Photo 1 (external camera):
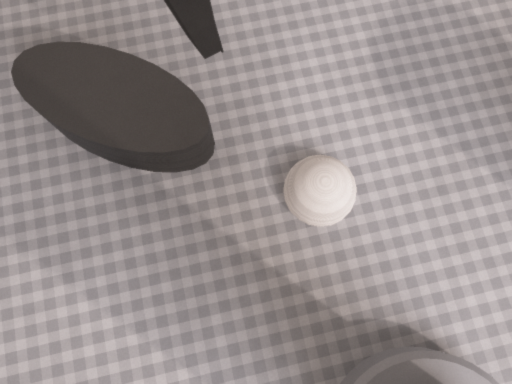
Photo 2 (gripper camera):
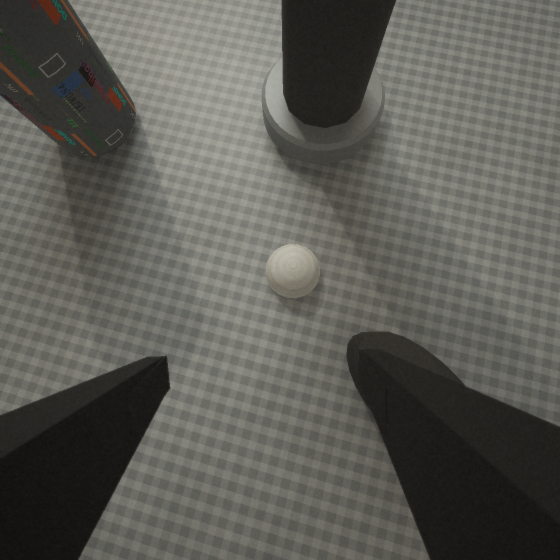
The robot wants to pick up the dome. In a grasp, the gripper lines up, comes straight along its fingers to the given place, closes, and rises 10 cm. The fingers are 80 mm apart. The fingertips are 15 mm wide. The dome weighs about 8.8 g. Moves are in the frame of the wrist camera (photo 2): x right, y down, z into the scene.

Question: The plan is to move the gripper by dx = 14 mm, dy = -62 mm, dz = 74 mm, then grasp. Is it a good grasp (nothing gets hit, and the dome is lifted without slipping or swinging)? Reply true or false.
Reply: false

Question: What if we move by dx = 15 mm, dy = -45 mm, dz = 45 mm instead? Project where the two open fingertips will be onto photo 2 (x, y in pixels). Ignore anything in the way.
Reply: [224, 269] and [365, 264]

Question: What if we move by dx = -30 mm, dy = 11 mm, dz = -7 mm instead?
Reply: [86, 404] and [287, 398]

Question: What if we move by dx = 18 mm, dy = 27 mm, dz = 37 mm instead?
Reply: [227, 400] and [374, 396]

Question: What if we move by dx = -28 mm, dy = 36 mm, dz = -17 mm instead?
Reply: [73, 484] and [292, 478]

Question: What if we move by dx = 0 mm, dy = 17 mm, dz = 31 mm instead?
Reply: [190, 386] and [343, 381]

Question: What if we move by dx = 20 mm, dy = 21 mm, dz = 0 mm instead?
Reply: [216, 421] and [406, 415]

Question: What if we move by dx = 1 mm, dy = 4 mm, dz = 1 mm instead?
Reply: [172, 381] and [361, 375]

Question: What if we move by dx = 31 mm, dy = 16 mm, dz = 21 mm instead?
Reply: [248, 391] and [412, 385]
